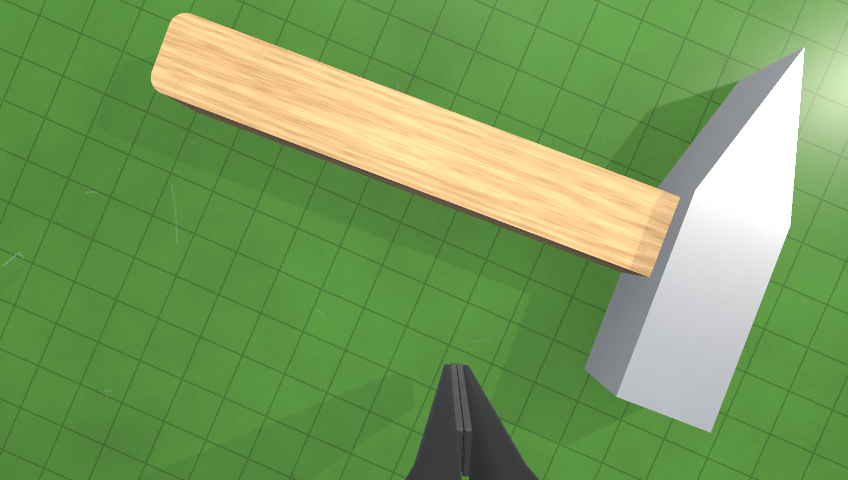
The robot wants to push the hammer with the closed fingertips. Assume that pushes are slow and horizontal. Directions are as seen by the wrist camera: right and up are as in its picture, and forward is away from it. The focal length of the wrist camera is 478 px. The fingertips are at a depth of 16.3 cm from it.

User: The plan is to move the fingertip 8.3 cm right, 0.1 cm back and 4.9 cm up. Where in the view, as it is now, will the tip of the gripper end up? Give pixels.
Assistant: [700, 236]

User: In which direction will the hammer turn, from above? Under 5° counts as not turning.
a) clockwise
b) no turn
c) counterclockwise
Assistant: b

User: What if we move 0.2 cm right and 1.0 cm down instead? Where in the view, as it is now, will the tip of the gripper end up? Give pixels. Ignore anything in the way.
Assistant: [460, 409]

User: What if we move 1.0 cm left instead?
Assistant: [426, 380]
